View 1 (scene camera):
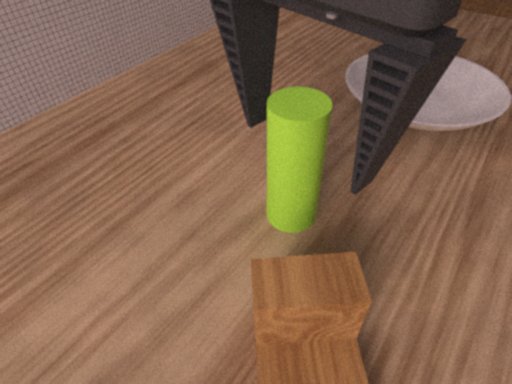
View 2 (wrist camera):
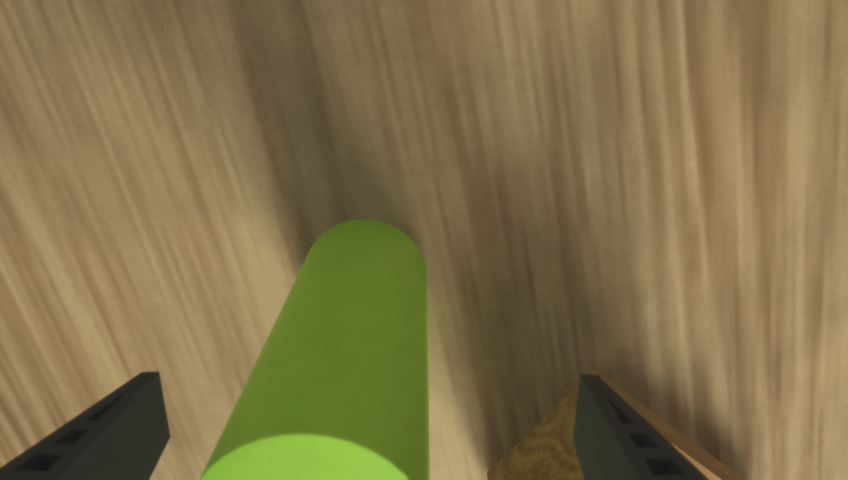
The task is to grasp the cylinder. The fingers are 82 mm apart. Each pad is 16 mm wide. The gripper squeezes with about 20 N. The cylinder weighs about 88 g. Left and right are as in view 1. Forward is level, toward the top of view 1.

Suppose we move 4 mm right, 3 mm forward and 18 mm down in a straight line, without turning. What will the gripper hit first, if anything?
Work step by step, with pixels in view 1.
Path of the gripper's tip: [304, 151] to [308, 170]
Height above the table: 63 mm to 44 mm
Nothing is in the way.
Answer: Nothing
